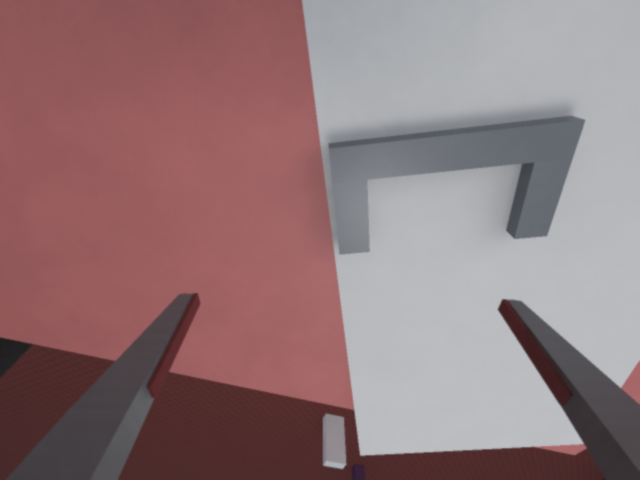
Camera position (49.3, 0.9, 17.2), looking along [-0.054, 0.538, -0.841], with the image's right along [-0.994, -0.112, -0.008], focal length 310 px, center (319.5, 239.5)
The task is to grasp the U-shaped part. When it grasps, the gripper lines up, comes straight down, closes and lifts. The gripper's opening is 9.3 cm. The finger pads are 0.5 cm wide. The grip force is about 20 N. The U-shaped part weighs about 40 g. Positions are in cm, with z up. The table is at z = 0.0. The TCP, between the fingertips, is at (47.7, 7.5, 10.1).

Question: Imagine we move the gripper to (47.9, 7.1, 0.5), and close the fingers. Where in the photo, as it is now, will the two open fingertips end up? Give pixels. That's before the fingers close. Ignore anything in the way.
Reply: (251, 172) and (417, 176)

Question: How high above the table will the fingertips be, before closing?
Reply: 0.5 cm

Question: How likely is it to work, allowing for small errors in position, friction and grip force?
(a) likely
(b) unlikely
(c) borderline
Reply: c

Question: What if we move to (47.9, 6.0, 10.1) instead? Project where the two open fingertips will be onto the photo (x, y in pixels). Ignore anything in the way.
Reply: (186, 257) and (514, 264)

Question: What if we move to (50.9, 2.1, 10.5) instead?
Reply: (0, 100) and (468, 110)

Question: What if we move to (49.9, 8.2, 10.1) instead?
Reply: (131, 306) and (424, 312)

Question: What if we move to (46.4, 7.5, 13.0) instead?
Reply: (212, 391) and (612, 399)
